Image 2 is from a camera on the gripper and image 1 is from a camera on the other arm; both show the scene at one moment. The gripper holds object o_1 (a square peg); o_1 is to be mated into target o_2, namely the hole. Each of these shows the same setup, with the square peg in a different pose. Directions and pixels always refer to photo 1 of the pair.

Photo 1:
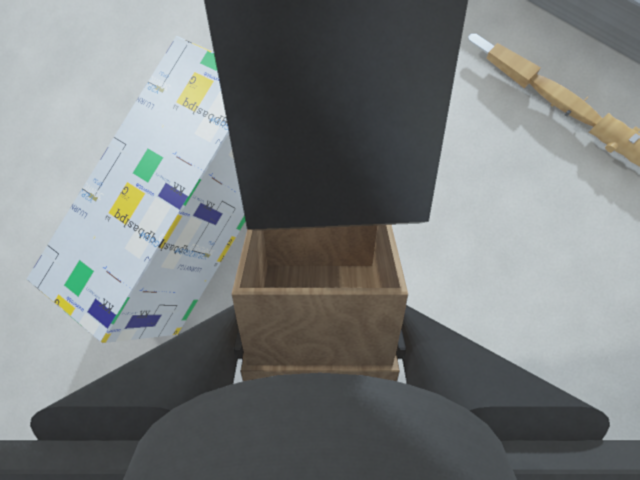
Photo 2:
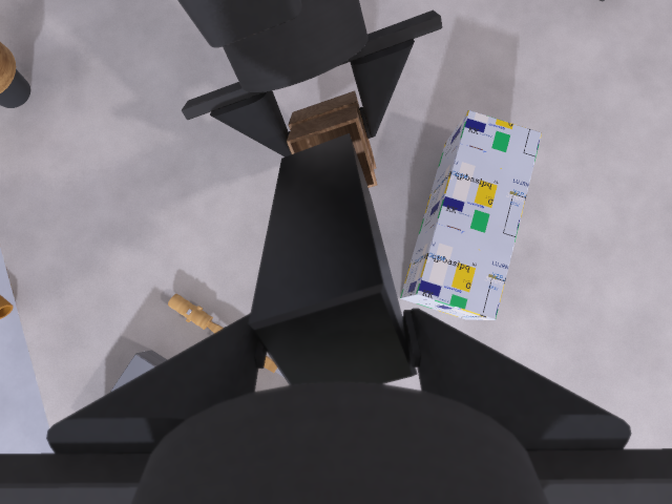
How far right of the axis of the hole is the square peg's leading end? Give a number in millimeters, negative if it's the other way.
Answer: 2.9
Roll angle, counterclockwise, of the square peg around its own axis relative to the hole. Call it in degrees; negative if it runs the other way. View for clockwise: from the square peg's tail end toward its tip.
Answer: 1.6
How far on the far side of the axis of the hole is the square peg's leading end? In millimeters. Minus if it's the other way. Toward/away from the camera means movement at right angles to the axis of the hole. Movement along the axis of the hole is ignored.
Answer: -0.1
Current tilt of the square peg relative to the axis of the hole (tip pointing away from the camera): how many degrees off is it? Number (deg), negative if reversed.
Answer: -1.4
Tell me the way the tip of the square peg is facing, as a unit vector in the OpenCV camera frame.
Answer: [0.03, 0.79, 0.61]

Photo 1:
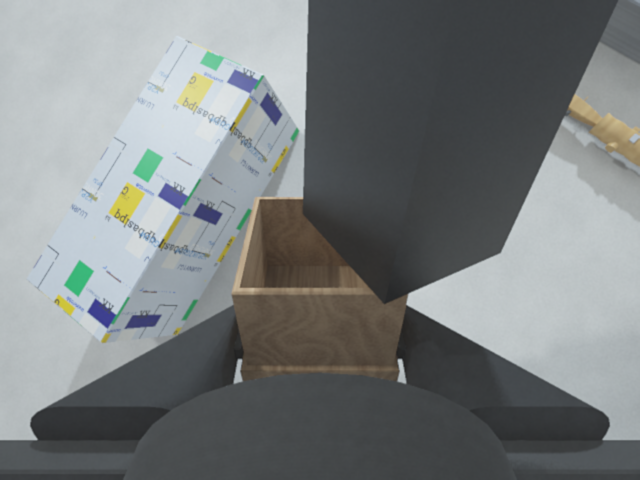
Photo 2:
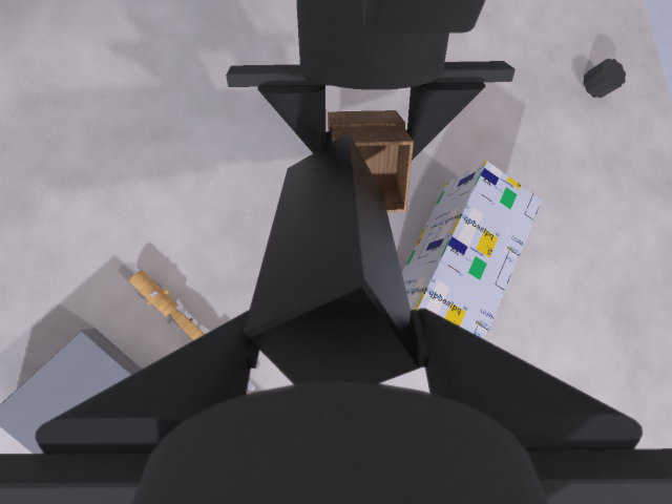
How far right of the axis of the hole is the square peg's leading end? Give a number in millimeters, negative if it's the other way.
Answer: 18.2
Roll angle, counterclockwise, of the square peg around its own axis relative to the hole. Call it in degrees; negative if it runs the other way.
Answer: 29.9
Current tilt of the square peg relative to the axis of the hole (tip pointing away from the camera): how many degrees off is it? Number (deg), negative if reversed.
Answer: -0.8
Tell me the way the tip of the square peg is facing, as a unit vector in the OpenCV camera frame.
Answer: [-0.05, 0.78, 0.63]
